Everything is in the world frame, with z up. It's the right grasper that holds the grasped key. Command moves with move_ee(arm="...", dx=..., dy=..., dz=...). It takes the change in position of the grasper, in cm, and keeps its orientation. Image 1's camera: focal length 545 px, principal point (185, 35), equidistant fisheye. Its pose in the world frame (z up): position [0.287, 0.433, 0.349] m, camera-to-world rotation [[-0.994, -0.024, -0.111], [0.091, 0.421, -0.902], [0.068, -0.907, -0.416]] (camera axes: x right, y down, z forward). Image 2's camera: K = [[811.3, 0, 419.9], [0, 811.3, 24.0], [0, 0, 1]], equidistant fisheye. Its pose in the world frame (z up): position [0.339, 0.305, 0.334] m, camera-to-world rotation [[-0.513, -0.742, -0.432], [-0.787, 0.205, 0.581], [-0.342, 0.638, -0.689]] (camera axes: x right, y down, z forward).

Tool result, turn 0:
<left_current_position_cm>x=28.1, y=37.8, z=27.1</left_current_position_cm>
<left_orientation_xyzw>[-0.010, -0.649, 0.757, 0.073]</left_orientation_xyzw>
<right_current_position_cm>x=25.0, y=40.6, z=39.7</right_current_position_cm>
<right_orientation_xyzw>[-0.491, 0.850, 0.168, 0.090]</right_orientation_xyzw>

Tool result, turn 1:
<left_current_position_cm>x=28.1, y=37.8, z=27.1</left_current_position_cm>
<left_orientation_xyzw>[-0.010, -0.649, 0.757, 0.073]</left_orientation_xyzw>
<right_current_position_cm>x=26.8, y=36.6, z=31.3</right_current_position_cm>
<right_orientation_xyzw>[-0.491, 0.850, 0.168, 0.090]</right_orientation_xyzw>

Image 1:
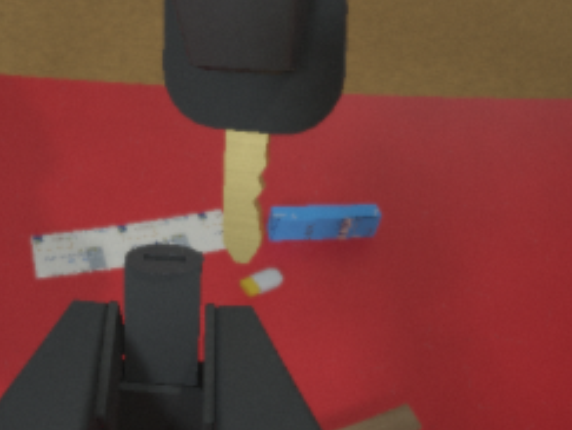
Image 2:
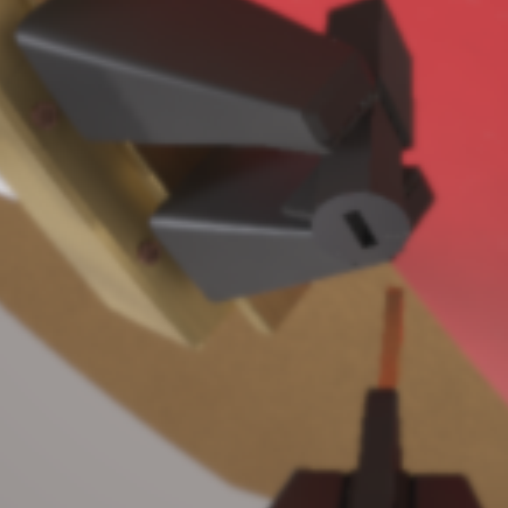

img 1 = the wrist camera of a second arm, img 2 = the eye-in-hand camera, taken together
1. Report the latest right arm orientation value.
[-0.491, 0.850, 0.168, 0.090]
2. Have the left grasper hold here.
move_ee(arm="left", dx=0.0, dy=0.0, dz=0.0)
